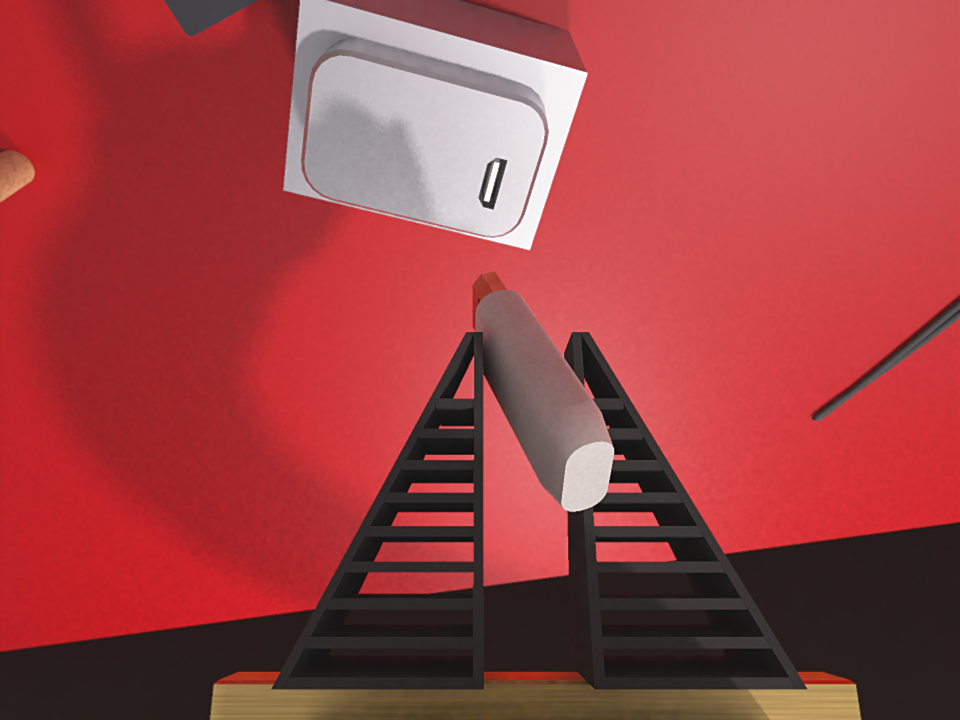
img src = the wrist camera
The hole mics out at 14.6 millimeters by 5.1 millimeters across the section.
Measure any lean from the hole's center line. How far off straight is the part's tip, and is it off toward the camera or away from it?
2°, toward the camera
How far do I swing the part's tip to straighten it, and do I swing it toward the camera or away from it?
2°, away from the camera
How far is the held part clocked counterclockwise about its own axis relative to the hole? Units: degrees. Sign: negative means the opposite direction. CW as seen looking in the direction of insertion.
14
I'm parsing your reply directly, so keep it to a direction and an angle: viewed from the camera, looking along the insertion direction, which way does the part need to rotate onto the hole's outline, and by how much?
clockwise 14°
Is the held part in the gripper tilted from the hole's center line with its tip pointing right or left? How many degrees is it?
19° left
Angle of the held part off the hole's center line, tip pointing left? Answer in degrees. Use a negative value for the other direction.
19
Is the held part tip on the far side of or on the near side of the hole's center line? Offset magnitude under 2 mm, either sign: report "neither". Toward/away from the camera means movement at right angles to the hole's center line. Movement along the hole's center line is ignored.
neither
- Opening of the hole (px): (491, 183)
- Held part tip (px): (483, 303)
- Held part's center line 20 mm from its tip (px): (519, 364)
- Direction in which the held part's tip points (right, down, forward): [-0.31, -0.59, 0.75]
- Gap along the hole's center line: 63.9 mm
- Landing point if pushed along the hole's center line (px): (487, 182)
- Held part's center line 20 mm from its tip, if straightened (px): (481, 363)
